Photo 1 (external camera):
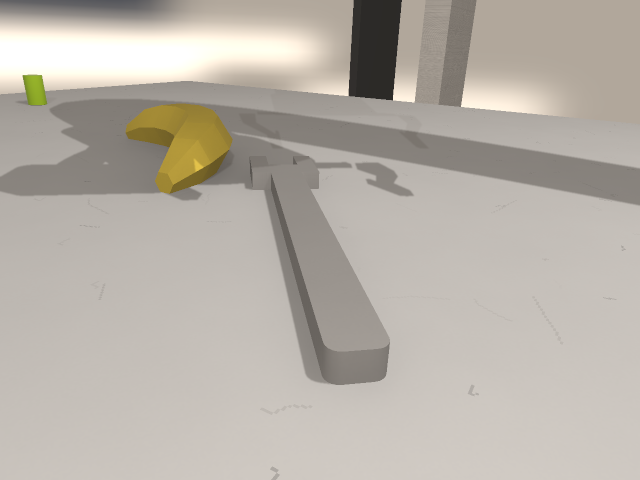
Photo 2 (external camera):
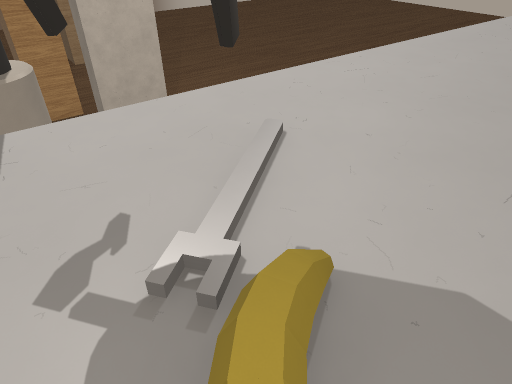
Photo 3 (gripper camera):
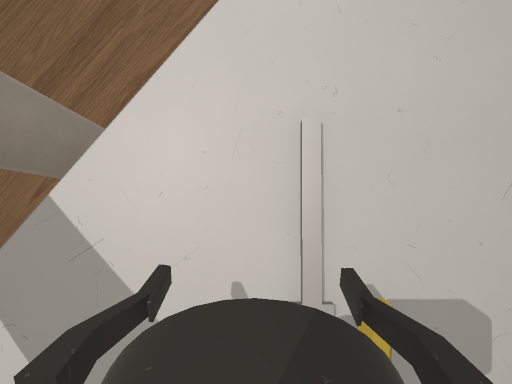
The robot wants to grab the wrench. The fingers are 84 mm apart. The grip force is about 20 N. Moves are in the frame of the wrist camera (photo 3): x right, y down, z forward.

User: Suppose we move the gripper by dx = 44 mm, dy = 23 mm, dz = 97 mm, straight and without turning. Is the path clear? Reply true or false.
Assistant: false

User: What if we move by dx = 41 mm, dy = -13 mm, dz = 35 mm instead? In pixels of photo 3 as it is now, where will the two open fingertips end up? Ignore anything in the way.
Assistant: [254, 238] and [393, 240]

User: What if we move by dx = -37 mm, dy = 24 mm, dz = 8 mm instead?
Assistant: [104, 316] and [265, 319]
